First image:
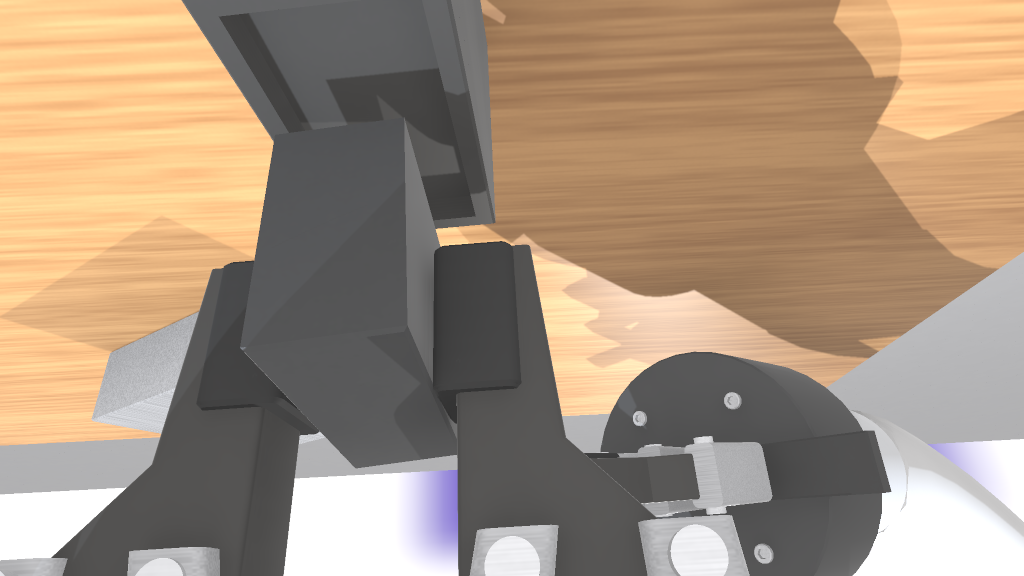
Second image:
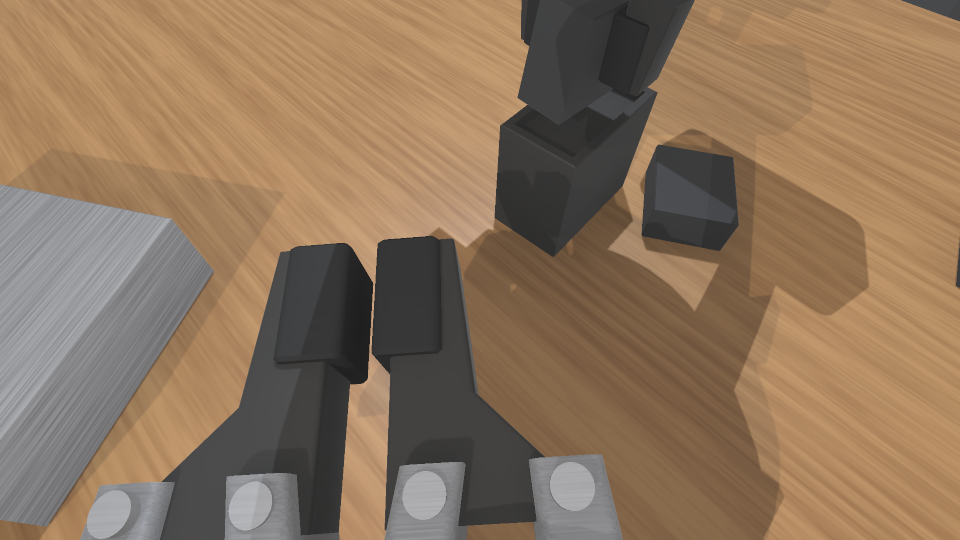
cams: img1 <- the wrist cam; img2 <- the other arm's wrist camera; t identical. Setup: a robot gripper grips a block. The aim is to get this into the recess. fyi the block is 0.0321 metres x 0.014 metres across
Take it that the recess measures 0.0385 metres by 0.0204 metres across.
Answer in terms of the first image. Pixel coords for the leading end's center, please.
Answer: x=378, y=220

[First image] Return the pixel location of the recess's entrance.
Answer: x=375, y=138

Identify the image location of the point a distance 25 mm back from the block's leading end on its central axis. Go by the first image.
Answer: x=375, y=398

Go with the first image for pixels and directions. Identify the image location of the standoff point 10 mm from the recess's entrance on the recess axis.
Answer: x=370, y=202

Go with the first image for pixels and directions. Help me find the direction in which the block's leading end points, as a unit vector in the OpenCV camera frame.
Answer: [-0.11, -0.82, 0.56]

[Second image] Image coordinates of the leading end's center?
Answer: x=572, y=90

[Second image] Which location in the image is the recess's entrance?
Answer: x=581, y=107

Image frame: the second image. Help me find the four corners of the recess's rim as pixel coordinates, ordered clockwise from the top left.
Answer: x=514, y=123, x=589, y=65, x=645, y=91, x=572, y=157

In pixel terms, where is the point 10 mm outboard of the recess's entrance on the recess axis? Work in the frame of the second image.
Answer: x=588, y=77

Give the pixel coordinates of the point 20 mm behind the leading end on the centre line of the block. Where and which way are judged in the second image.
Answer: x=597, y=17

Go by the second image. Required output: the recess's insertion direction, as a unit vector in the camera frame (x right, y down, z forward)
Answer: [-0.01, 0.56, 0.83]

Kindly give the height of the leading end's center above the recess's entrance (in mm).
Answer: 8.5 mm

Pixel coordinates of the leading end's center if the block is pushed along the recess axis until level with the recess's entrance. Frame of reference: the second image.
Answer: x=567, y=115

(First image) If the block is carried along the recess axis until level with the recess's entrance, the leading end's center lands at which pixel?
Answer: x=381, y=169

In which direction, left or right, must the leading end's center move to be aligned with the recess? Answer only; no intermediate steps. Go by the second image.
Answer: right

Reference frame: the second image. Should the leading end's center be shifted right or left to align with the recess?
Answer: right

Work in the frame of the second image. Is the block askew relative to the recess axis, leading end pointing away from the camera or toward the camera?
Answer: toward

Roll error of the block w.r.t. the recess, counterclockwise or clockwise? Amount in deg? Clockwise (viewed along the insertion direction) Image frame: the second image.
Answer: clockwise, 1°

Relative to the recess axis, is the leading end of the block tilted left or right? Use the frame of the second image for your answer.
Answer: left

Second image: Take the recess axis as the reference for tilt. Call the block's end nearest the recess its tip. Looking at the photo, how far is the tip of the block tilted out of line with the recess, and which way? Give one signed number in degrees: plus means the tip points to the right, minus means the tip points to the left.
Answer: -6°

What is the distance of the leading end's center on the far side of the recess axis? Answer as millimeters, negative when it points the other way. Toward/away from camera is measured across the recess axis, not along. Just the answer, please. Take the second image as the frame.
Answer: -5.0

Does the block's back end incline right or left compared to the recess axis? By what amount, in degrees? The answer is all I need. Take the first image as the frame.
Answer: right, 2°

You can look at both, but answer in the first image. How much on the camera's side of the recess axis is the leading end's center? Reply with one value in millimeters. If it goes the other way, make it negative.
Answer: -6.0

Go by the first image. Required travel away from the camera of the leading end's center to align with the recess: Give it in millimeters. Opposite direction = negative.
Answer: -6.0
